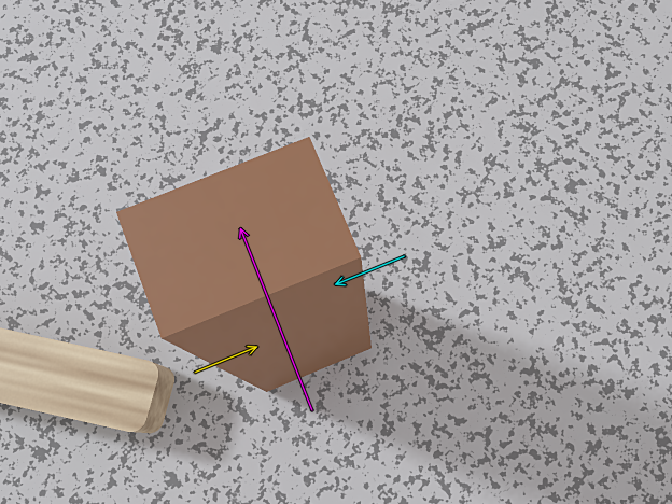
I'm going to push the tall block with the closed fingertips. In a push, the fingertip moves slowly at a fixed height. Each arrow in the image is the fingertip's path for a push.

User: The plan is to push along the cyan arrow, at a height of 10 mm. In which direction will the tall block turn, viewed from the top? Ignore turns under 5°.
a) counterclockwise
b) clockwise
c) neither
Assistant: a
